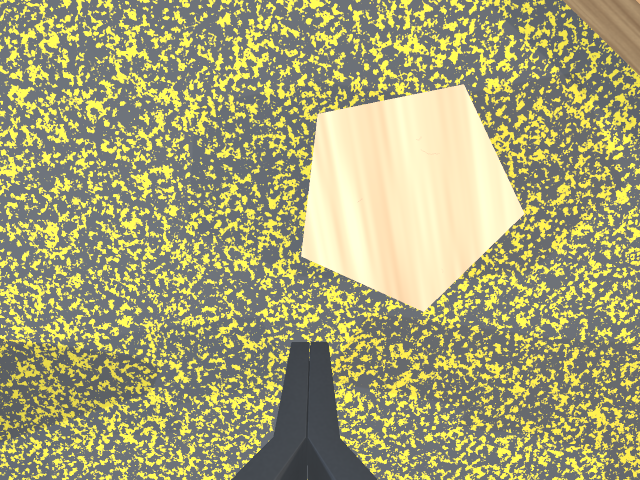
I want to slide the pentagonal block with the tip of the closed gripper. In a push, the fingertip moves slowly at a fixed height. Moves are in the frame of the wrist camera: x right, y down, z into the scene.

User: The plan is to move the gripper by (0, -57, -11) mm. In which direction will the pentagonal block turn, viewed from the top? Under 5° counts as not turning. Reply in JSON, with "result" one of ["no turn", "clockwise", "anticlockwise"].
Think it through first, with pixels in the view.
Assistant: The push goes from (309, 368) to (310, 138).
In the view, it goes mostly up.
The center of mass is at (397, 195).
The push's line passes left of the center of mass.
Pushing up, left of the center of mass, turns it clockwise.
Answer: {"result": "clockwise"}
